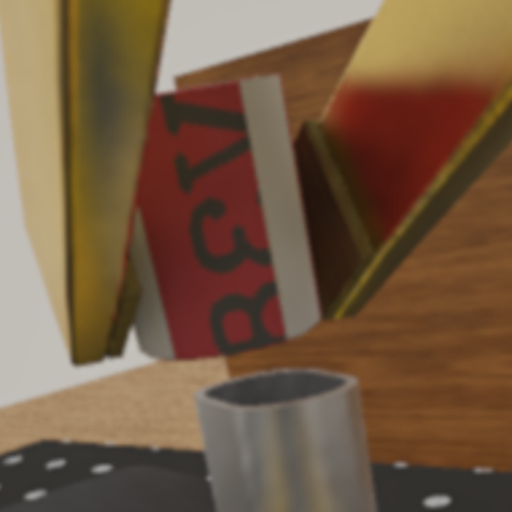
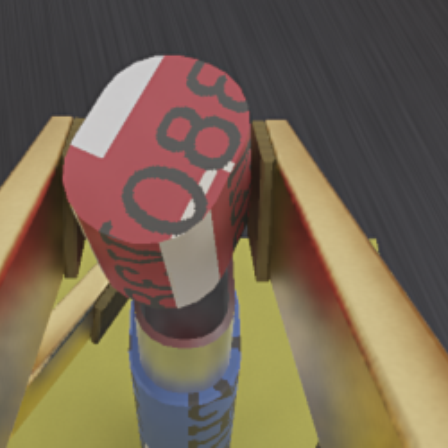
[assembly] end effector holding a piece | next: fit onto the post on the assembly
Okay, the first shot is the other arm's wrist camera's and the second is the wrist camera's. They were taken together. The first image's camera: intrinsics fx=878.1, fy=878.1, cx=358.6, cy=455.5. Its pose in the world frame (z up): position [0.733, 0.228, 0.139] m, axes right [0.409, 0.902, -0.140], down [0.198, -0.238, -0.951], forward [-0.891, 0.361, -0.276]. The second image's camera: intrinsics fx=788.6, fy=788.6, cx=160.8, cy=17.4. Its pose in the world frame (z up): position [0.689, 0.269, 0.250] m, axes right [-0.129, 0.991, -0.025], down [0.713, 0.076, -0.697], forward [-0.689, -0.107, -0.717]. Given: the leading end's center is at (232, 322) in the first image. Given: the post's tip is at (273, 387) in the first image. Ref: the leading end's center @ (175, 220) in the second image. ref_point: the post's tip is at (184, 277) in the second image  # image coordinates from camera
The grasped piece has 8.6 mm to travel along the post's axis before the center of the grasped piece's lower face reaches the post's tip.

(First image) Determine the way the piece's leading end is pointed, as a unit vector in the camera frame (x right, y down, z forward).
[0.14, 0.90, 0.41]

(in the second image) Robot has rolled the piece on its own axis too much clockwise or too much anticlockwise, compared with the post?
clockwise

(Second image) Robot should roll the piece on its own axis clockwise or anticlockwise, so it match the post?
anticlockwise

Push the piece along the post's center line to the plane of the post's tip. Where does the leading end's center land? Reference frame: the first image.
(243, 385)

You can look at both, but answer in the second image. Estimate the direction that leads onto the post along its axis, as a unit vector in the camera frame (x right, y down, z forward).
[0.02, 0.70, 0.72]

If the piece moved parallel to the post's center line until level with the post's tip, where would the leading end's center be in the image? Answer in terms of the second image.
(175, 244)

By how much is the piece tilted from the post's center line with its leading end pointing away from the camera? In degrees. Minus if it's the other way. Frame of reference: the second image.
7

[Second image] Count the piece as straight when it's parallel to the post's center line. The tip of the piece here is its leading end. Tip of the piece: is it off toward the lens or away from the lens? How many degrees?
Away from the lens, 7°

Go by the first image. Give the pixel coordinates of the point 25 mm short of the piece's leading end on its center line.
(190, 124)

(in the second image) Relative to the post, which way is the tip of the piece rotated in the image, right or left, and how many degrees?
Right, 5 degrees

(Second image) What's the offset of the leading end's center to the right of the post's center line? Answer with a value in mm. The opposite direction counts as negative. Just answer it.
-1.5

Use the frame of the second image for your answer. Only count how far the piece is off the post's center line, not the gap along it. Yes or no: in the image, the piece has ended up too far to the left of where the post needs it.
Yes

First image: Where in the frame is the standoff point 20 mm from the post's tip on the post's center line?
(247, 231)

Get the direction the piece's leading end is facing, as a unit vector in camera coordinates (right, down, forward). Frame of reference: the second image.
[0.10, 0.60, 0.79]

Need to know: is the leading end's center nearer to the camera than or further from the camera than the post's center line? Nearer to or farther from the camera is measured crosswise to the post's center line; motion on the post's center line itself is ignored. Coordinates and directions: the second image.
further

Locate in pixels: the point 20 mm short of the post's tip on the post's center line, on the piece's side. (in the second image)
(183, 219)

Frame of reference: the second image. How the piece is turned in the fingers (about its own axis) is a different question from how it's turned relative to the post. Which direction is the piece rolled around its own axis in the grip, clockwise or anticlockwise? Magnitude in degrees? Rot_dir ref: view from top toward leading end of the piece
clockwise, 26°
